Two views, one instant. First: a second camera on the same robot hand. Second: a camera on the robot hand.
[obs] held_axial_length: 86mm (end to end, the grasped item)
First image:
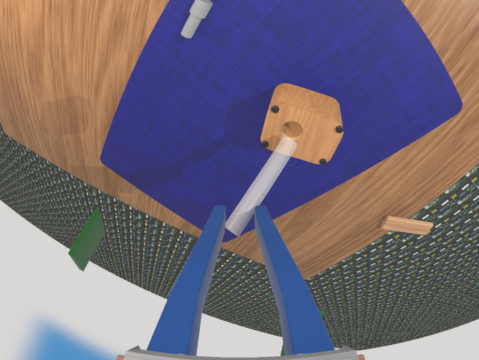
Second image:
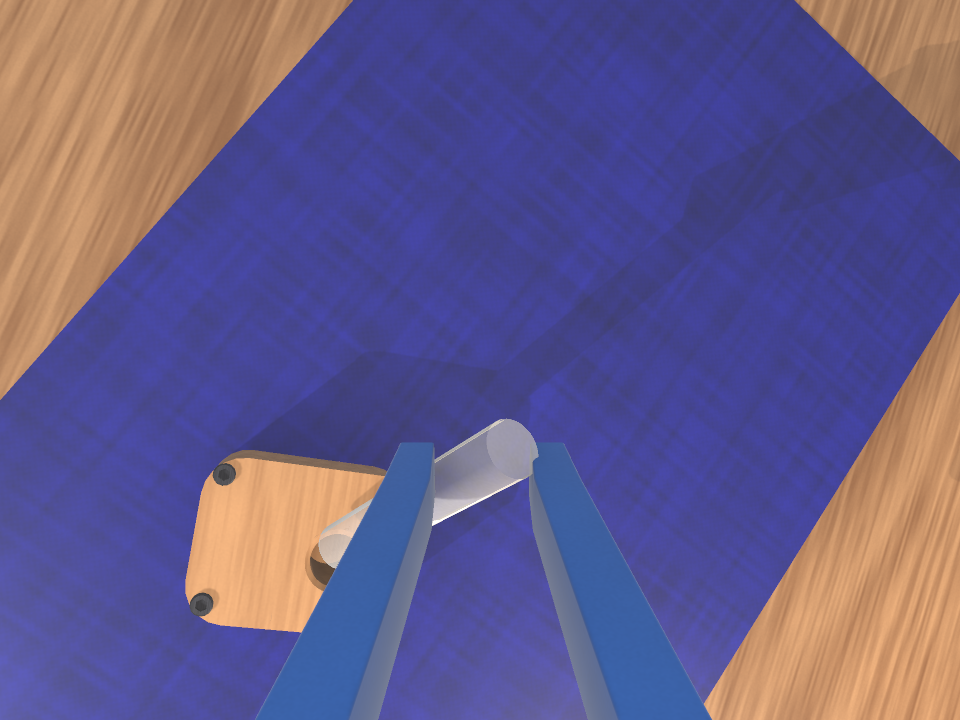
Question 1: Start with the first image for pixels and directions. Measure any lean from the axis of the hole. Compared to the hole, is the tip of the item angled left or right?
Right.
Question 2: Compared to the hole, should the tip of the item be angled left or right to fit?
Left.
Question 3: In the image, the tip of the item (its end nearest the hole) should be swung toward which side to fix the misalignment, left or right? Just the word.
left
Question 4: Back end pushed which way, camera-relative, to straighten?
Toward the camera.
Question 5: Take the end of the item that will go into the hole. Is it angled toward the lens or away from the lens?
Toward the lens
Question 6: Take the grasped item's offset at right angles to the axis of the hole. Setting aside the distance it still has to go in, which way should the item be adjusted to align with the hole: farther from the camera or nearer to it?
Nearer
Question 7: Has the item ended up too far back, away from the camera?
Yes
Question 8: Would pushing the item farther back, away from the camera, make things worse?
Yes
